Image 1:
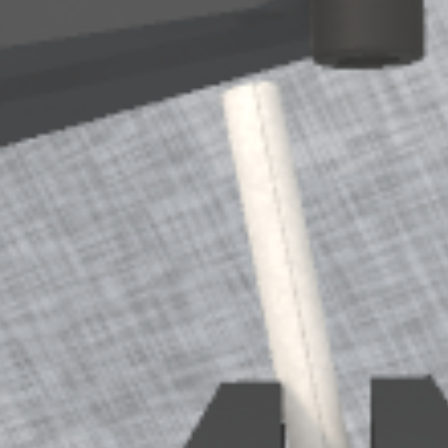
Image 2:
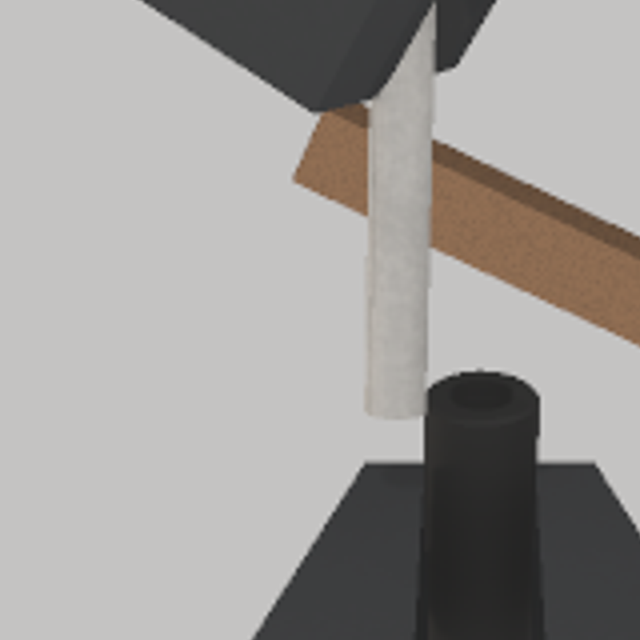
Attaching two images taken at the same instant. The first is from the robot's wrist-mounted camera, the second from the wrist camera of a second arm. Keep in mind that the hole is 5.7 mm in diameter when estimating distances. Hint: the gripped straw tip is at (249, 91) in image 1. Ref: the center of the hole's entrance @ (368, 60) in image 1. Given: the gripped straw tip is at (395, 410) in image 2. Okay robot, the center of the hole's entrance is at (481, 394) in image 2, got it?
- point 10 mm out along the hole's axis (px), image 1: (372, 175)
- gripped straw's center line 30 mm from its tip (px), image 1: (316, 433)
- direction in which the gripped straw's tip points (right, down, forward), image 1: [-0.19, -0.97, 0.16]
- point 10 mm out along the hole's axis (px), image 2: (482, 287)
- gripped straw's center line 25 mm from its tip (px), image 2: (401, 104)
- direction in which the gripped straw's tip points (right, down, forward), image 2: [-0.03, 0.96, 0.26]
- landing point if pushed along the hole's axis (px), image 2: (395, 436)
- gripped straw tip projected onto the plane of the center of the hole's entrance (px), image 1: (248, 63)
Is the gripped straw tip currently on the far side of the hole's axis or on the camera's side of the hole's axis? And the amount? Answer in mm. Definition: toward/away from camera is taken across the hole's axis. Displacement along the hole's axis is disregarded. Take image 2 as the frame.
camera's side, 7.6 mm
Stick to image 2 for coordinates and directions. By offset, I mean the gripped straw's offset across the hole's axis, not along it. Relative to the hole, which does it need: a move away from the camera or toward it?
away
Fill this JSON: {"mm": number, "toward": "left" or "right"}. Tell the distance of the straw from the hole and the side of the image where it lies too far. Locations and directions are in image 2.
{"mm": 7.2, "toward": "left"}
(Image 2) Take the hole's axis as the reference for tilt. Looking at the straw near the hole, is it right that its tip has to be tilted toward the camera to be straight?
No
